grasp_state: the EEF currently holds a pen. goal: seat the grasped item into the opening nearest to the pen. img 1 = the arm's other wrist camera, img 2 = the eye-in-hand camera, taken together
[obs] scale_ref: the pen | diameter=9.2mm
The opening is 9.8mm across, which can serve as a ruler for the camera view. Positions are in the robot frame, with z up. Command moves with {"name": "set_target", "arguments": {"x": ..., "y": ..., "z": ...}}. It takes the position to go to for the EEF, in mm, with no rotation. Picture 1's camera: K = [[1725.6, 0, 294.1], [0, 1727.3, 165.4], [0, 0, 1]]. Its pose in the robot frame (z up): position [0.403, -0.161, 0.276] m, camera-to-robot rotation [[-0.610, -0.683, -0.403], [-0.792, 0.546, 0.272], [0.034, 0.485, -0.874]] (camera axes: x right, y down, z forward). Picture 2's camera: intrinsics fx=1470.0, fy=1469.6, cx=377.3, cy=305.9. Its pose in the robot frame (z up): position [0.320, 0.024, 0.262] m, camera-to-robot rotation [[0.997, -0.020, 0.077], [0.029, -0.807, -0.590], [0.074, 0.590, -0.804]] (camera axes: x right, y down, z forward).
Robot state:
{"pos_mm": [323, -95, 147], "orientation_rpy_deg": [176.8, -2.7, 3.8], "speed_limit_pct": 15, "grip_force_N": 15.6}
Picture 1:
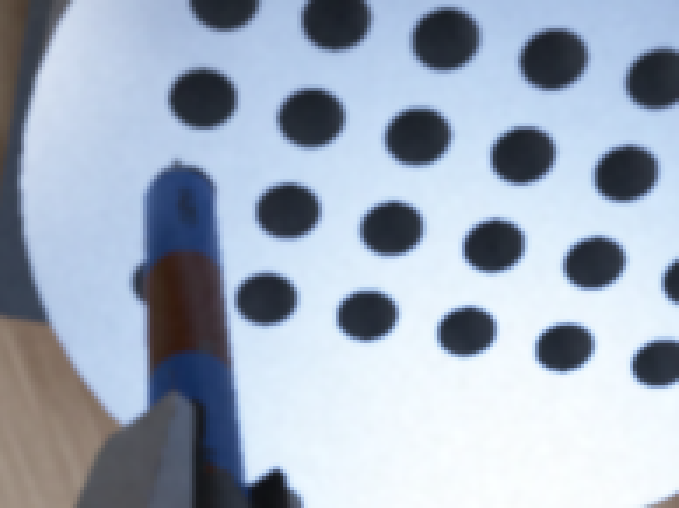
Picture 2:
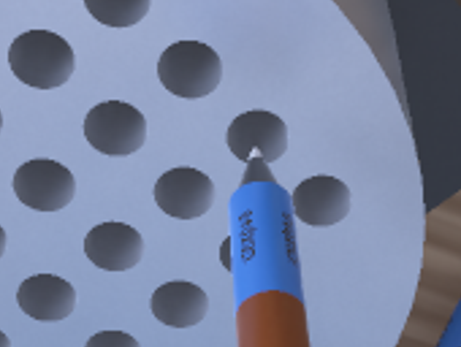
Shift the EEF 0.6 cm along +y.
{"name": "set_target", "arguments": {"x": 323, "y": -89, "z": 147}}
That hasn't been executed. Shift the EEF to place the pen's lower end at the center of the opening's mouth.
{"name": "set_target", "arguments": {"x": 323, "y": -100, "z": 135}}
